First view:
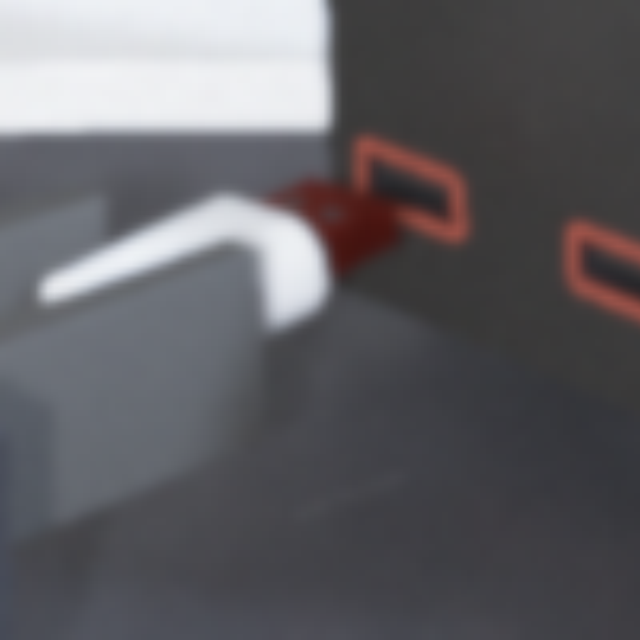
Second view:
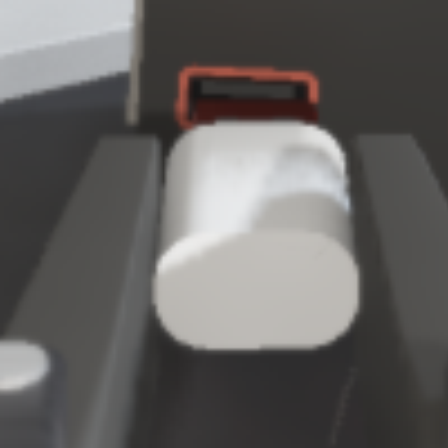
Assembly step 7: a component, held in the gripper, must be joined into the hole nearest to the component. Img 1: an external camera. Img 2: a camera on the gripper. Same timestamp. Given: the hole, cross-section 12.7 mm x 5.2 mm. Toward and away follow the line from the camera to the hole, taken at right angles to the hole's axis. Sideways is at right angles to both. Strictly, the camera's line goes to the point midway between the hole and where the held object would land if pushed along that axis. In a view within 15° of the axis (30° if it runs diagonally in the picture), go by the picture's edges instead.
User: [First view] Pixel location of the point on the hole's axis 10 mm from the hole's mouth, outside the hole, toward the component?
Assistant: [337, 224]
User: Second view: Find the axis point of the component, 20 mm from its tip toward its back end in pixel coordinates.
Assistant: [256, 211]
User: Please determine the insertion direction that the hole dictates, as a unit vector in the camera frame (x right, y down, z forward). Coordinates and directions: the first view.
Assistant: [0.68, -0.23, 0.70]
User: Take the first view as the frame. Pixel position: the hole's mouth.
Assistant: [409, 189]
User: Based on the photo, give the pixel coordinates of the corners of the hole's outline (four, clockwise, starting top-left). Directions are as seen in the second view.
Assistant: [187, 73], [310, 80], [307, 128], [185, 121]
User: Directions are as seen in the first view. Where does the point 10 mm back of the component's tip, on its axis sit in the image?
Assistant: [282, 245]
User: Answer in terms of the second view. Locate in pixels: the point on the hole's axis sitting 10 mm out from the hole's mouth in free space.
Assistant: [247, 139]
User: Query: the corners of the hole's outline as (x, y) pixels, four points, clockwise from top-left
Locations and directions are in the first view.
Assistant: [362, 146], [455, 183], [457, 232], [365, 194]
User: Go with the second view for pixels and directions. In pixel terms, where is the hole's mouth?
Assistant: [247, 101]
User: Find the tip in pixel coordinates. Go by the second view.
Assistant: [255, 121]
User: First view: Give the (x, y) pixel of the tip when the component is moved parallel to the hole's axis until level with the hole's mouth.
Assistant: [414, 180]
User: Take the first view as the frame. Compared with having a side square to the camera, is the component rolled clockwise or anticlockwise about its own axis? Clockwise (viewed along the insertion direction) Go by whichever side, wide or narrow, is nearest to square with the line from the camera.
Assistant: Clockwise
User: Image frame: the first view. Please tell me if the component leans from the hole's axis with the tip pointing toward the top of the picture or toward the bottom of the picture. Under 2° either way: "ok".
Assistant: ok
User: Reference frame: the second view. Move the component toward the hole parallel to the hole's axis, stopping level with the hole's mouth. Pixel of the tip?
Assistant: [255, 91]
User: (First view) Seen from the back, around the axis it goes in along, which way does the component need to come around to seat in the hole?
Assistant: Clockwise
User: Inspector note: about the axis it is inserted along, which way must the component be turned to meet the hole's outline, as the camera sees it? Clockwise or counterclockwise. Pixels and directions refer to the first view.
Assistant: clockwise
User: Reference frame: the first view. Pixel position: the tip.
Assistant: [356, 209]
